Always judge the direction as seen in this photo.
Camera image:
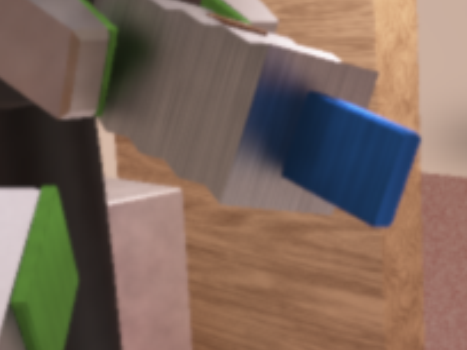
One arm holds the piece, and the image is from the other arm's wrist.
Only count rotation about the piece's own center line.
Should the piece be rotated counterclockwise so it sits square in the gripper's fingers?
yes
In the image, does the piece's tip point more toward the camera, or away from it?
toward
